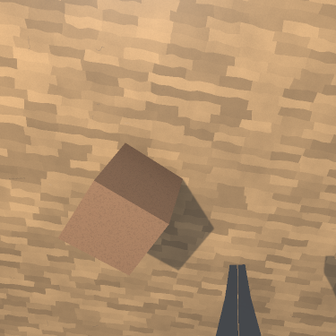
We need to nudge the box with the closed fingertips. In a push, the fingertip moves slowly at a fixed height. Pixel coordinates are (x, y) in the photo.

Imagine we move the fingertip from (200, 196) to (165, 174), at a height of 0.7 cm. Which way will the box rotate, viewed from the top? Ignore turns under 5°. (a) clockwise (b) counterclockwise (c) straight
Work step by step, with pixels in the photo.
In the photo, it goes mostly left.
The center of mass is at (127, 205). Projected to the push's height, it's at (136, 188).
The push's line passes above the center of mass.
Pushing left, above the center of mass, turns it counterclockwise.
Answer: b
